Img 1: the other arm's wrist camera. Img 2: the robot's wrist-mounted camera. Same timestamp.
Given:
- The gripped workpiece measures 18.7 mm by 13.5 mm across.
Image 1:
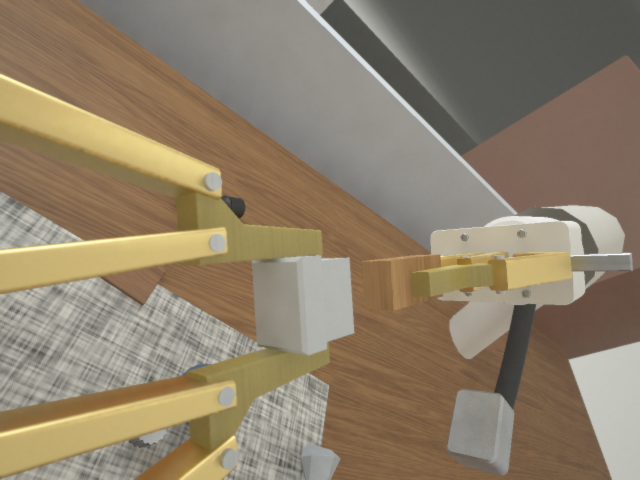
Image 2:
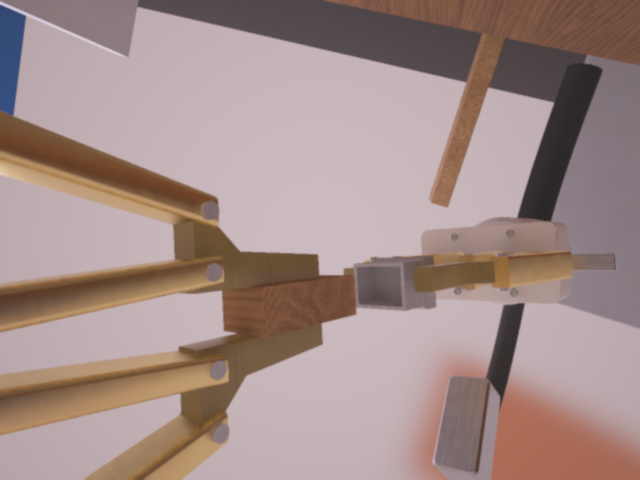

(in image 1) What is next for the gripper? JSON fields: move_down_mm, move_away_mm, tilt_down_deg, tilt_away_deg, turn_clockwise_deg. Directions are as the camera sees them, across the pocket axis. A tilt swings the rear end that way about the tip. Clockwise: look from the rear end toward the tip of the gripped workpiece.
{"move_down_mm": 0.0, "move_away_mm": 0.0, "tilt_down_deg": 0, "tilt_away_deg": 0, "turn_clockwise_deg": 0}
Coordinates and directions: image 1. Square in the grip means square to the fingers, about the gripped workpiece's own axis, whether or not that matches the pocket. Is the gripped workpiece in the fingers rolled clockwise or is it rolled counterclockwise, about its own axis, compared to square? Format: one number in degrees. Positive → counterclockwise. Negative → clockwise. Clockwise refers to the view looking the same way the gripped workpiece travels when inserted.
0
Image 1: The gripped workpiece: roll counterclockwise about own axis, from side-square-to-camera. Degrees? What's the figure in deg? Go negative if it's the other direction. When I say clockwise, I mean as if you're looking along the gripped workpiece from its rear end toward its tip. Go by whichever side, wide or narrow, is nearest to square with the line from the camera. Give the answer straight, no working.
10
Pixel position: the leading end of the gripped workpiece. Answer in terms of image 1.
(377, 285)
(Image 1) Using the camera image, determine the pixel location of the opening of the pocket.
(329, 294)
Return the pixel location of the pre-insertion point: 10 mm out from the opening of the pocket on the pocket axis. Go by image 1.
(348, 290)
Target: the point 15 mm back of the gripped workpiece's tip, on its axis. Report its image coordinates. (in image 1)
(397, 281)
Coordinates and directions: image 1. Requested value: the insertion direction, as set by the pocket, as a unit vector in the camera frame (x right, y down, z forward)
[-0.67, 0.03, -0.74]
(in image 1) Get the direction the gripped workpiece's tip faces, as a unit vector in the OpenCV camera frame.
[-0.67, 0.03, -0.74]
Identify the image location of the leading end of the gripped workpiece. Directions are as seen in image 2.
(334, 293)
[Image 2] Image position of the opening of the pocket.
(378, 286)
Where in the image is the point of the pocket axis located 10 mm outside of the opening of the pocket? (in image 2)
(364, 288)
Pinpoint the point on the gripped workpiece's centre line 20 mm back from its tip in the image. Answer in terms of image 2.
(294, 301)
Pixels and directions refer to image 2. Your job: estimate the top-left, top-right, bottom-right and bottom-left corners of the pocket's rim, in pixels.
(356, 266), (400, 266), (402, 307), (358, 304)
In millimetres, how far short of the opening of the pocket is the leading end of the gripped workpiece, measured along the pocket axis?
28 mm
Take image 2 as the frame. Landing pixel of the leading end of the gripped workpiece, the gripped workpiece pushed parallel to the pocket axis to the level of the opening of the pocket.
(378, 286)
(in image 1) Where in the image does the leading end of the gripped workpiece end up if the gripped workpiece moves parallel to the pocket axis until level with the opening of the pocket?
(329, 294)
